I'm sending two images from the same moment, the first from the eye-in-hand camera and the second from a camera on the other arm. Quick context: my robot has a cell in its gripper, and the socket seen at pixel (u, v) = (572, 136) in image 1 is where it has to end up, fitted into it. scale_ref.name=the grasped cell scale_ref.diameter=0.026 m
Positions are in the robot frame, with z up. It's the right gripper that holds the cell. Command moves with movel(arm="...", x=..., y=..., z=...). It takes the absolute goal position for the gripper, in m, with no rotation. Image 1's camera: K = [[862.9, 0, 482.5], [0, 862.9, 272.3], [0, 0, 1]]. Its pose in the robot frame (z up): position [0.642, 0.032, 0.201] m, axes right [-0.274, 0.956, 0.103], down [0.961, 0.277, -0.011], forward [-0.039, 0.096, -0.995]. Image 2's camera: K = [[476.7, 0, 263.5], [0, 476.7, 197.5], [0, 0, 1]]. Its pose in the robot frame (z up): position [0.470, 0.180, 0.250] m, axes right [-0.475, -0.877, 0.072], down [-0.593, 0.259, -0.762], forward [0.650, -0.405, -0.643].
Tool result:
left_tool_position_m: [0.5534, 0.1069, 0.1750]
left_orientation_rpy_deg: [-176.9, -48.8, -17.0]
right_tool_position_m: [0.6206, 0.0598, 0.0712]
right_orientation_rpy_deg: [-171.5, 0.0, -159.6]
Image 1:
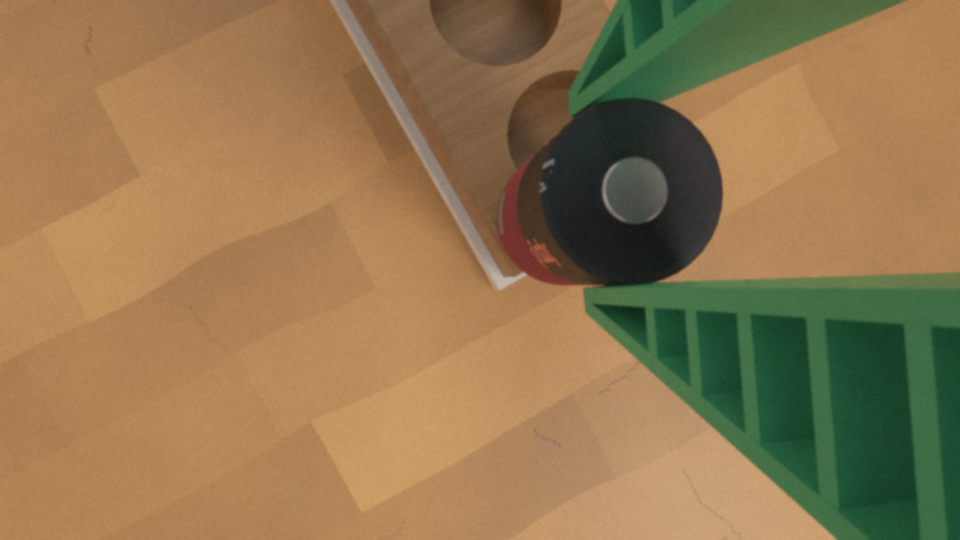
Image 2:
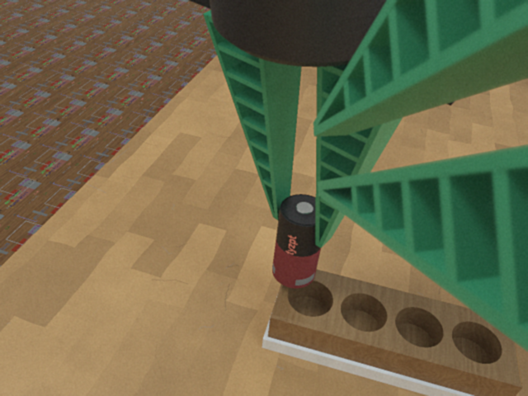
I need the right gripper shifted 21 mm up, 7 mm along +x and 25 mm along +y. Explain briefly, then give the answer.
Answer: Now at [0.6206, 0.0598, 0.0712]
Move by [0.0070, 0.0250, 0.0210]
x: 0.6206 + 0.0070 = 0.6276
y: 0.0598 + 0.0250 = 0.0848
z: 0.0712 + 0.0210 = 0.0922
Answer: movel(arm="right", x=0.6276, y=0.0848, z=0.0922)
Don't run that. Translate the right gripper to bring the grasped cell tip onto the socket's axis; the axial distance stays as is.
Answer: movel(arm="right", x=0.6032, y=0.0581, z=0.0712)
